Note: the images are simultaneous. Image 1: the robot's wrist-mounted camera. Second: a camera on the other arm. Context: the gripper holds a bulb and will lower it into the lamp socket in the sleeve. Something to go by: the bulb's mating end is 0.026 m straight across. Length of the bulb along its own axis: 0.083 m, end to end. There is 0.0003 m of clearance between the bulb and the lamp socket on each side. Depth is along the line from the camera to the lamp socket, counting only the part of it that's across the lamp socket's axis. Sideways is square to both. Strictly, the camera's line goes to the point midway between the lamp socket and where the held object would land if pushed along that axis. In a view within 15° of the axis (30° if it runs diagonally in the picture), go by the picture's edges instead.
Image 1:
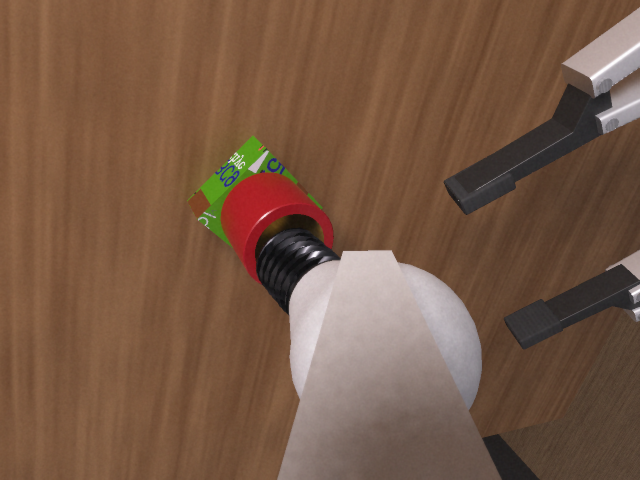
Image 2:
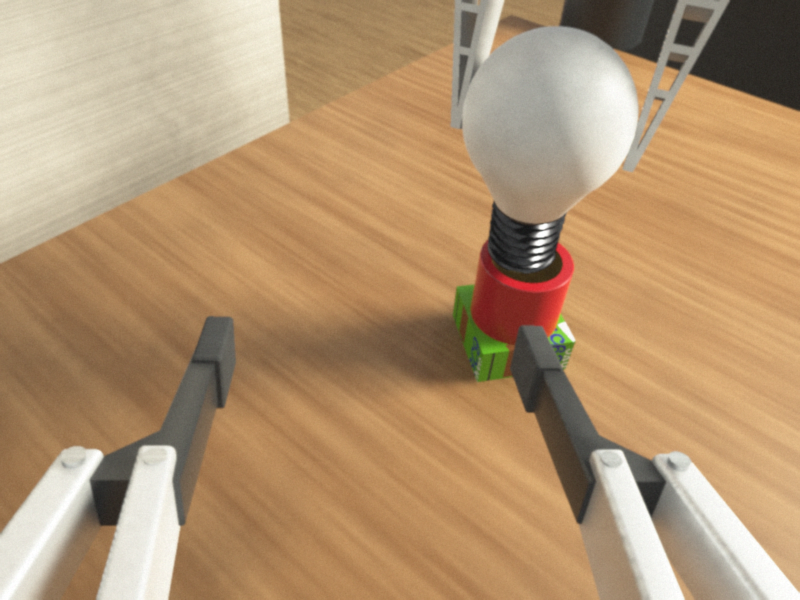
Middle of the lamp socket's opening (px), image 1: (290, 247)
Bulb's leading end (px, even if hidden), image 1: (286, 258)
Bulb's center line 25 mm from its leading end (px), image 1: (323, 294)
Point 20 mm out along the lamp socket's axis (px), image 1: (313, 276)
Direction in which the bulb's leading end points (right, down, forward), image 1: [-0.52, -0.44, 0.74]
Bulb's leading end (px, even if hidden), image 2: (520, 249)
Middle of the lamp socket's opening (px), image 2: (526, 258)
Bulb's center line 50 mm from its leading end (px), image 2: (543, 138)
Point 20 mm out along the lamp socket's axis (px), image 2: (537, 215)
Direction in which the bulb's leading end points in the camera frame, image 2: [0.00, 0.63, 0.77]
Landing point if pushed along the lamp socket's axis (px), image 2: (520, 252)
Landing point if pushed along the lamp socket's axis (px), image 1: (285, 256)
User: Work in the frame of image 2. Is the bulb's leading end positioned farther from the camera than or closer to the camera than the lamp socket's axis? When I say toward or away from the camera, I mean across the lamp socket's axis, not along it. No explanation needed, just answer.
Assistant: Farther
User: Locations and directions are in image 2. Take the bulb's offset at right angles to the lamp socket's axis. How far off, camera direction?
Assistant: 2.6 mm too far from the camera.
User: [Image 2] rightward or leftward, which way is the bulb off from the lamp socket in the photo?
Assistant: leftward
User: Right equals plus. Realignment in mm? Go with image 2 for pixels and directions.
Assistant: 2.9 mm
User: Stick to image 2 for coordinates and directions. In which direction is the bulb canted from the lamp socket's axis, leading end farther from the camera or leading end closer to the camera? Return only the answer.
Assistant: Farther
